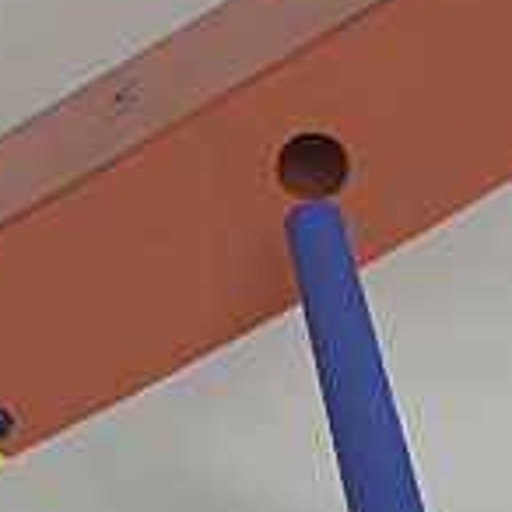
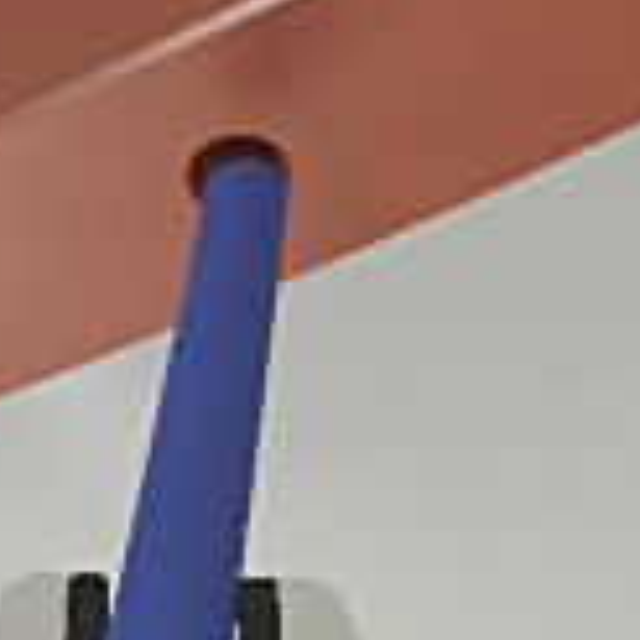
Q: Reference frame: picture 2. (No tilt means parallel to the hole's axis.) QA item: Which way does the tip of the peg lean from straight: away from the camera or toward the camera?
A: The tip leans 17° away from the camera.
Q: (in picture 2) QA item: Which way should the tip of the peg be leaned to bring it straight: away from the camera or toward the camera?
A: The tip should be leaned 17° toward the camera.
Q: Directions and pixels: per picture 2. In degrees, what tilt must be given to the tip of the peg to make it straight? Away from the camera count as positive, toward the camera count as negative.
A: -17°
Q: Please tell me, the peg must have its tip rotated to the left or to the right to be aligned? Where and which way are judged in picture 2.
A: To the left.
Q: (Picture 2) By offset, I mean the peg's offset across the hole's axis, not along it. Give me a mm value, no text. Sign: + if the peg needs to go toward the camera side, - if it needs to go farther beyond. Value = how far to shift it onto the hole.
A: -3.9
